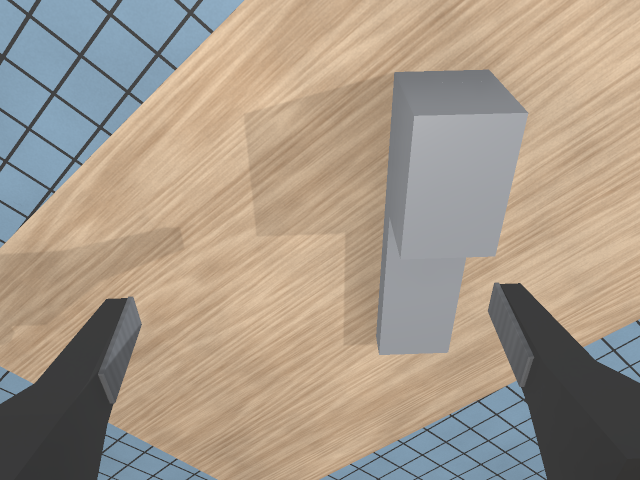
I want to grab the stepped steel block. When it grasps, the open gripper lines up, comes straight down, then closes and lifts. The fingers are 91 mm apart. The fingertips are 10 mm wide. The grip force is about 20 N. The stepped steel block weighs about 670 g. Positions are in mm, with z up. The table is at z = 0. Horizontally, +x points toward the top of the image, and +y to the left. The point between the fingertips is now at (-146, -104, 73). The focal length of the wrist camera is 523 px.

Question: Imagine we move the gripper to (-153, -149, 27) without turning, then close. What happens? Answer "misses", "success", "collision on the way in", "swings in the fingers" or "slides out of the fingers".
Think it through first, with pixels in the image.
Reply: Open fingertips: (311, 229) and (577, 219)
Their height above the table: 27 mm
Way in: clear.
The fingers overlap it by 10 mm from their tips.
Width at the pads: 31 mm
Once gripped, the pads press on it head-on.
Weight: about 670 g
Center of mass: (435, 208), 1 mm horizontally from the middle of where it's gripped
The pads can hold that.
Answer: success

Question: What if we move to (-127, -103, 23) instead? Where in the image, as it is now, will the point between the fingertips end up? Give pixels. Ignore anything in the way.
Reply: (308, 152)

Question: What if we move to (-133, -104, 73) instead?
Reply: (314, 265)

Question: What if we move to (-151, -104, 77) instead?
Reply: (315, 329)

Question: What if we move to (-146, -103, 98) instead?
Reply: (315, 384)

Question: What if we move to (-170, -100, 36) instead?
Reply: (302, 281)

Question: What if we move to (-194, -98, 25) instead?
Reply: (297, 311)

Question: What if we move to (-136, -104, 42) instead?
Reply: (312, 209)
